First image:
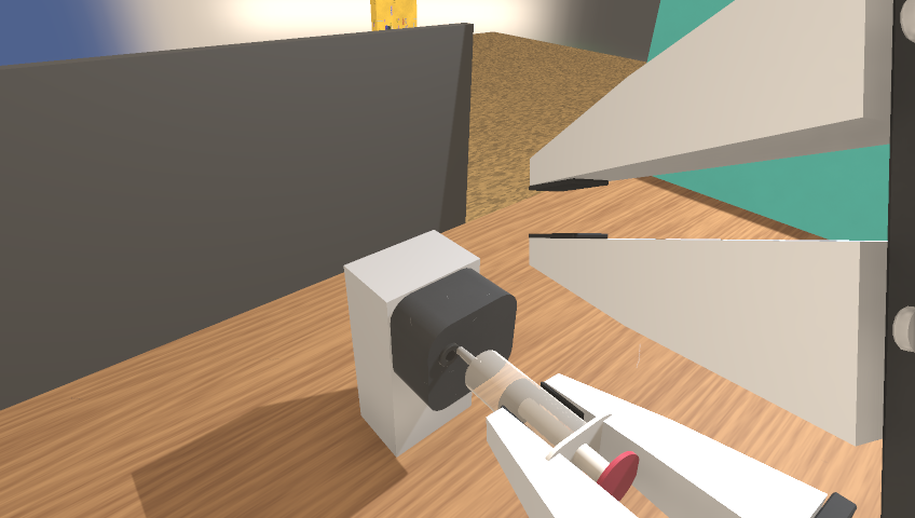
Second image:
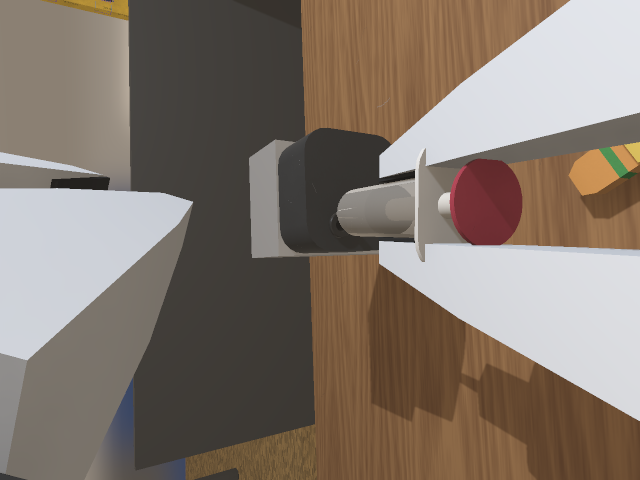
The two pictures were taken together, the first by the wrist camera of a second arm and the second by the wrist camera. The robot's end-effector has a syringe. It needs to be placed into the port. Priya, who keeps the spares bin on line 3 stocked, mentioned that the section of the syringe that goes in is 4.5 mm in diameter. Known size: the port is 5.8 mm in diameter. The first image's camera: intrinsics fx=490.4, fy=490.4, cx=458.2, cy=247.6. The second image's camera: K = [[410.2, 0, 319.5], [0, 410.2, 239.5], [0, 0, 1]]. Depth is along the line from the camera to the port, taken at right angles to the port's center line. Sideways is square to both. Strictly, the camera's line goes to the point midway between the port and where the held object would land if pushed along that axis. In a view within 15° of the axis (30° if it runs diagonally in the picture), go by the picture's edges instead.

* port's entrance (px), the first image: [450, 355]
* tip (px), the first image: [459, 350]
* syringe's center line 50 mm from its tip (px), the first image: [540, 419]
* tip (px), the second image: [340, 214]
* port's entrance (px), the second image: [341, 224]
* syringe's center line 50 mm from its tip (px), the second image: [408, 208]
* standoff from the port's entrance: 0 mm
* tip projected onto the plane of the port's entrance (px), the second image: [339, 214]
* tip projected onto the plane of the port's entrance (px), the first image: [458, 349]

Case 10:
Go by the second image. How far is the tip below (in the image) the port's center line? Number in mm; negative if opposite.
-5

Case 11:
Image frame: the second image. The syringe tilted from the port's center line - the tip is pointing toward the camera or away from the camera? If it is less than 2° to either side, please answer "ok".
away

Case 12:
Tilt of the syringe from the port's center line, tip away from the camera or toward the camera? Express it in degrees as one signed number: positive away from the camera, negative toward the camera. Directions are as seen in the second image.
7
